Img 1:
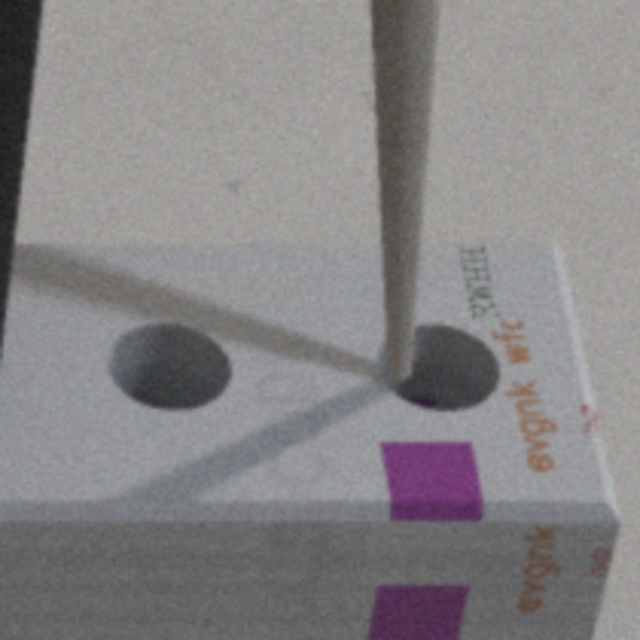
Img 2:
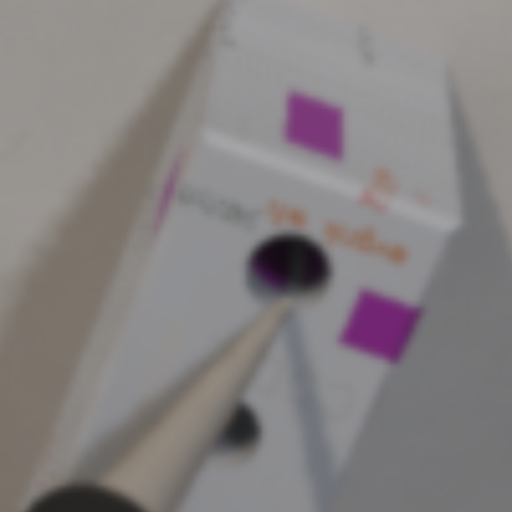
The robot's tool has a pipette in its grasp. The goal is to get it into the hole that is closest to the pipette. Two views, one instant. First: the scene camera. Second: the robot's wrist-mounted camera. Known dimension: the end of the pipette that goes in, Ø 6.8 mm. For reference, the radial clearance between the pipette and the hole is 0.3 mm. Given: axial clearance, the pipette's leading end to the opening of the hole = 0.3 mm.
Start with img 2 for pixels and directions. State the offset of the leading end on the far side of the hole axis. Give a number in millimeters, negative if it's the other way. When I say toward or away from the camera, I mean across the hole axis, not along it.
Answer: +3

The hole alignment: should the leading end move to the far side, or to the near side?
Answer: near side

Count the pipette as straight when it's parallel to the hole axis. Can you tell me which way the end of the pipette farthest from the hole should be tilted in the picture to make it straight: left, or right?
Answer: Right

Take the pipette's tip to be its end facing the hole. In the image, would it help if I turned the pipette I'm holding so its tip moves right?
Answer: No

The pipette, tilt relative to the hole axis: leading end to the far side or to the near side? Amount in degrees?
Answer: near side, 2 deg

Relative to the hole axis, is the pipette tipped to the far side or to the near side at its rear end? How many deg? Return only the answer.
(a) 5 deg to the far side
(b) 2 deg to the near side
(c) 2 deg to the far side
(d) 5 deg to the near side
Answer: c
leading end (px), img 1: (399, 373)
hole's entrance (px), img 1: (438, 367)
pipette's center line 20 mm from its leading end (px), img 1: (404, 85)
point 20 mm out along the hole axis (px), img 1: (488, 119)
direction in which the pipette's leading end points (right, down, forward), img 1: [0.09, 0.82, 0.56]
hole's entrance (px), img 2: (288, 273)
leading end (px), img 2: (286, 303)
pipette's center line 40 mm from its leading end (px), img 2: (152, 481)
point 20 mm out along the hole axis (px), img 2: (281, 352)
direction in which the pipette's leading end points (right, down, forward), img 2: [0.41, -0.38, 0.83]
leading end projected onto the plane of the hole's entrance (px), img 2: (286, 302)
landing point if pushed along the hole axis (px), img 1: (398, 377)
